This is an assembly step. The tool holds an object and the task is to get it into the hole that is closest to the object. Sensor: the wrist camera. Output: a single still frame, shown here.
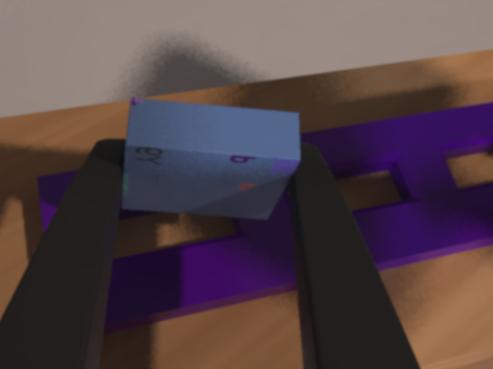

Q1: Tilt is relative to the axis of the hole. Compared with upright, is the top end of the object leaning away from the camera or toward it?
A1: toward
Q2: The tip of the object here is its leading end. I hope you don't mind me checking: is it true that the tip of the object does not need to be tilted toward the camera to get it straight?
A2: No
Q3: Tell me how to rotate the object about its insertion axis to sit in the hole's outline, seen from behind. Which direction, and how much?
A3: Counterclockwise, 16 degrees
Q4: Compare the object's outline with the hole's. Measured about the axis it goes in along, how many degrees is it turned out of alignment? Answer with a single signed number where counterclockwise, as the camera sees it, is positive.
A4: -16 degrees
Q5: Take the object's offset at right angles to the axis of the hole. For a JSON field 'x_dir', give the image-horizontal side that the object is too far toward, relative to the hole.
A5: right
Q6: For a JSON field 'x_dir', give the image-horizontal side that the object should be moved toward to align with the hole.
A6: left
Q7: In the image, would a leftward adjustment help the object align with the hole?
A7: Yes
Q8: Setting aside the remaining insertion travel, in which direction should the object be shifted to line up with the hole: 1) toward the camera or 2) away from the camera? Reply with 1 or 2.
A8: 2
